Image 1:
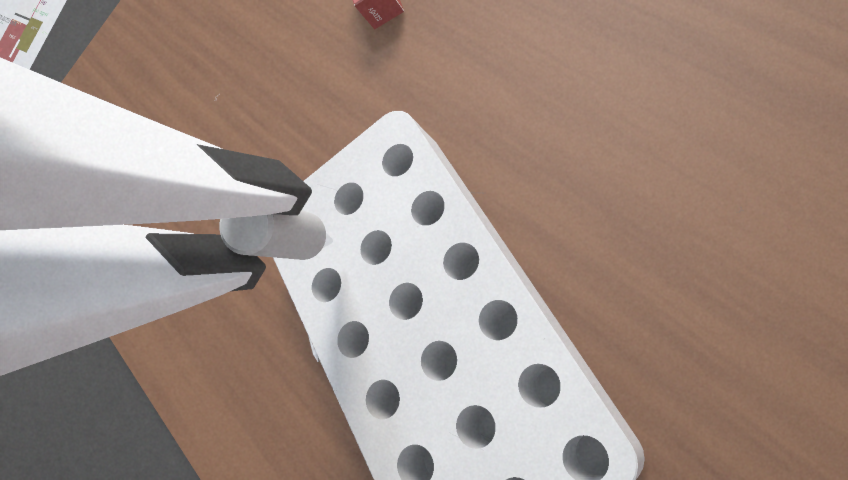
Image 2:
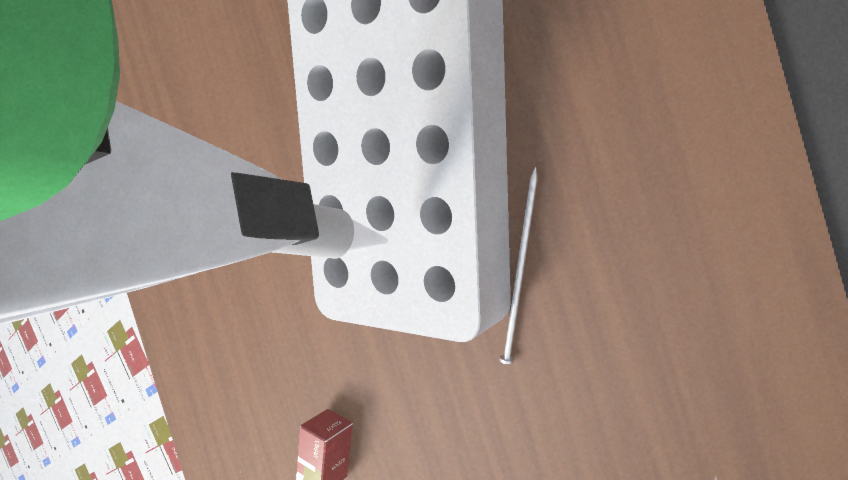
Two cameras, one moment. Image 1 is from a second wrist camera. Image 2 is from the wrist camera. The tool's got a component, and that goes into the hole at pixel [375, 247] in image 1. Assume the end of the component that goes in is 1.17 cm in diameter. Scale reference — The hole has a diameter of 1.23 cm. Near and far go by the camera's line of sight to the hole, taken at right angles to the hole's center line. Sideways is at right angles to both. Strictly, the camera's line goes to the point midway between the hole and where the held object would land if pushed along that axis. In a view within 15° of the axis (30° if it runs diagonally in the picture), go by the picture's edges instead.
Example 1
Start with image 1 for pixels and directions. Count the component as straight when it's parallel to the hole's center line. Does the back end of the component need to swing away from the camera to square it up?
Yes
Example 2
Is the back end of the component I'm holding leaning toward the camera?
Yes.
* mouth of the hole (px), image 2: (380,213)
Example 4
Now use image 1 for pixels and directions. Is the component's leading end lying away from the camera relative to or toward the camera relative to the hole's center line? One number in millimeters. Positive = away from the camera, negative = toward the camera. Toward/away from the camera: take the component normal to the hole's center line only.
11.0
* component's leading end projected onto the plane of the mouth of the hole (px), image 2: (404,235)
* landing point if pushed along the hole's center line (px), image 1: (346,248)
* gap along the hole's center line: 10.6 mm
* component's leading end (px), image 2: (385,240)
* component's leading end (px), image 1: (329,240)
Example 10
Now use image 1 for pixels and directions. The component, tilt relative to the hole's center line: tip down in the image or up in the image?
up
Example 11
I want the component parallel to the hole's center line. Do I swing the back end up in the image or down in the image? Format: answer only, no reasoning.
up
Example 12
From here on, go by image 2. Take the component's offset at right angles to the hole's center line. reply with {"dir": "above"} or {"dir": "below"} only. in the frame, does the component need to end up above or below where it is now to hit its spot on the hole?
{"dir": "above"}
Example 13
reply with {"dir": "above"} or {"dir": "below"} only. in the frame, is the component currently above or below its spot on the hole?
{"dir": "below"}
